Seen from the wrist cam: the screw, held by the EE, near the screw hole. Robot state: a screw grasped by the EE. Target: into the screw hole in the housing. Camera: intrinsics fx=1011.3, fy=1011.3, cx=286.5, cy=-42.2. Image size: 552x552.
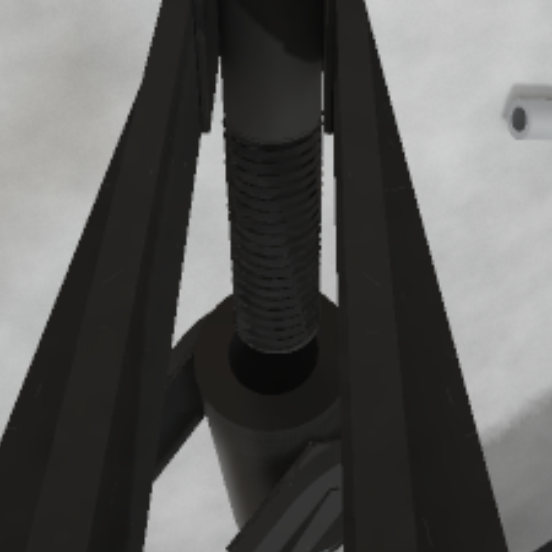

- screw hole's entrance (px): [273, 351]
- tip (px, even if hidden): [277, 319]
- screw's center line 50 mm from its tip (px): [272, 105]
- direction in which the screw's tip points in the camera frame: [0.01, 0.85, 0.52]
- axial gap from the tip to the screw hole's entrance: 13 mm
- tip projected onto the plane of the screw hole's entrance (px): [282, 356]
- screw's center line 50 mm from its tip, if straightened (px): [249, 140]
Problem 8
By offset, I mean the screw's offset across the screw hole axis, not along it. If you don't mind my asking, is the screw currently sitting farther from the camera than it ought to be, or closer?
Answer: closer
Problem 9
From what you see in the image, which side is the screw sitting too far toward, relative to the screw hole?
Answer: The right
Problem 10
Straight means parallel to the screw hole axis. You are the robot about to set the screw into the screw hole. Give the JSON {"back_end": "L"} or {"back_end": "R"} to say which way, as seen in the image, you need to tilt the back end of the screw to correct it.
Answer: {"back_end": "L"}
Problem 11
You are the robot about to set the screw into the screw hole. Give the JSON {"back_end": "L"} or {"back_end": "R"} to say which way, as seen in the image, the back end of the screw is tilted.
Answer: {"back_end": "R"}
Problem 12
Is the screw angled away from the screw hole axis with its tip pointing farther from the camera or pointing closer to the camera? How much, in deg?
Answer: closer, 8 deg
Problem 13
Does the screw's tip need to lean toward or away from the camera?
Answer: It needs to lean away from the camera.
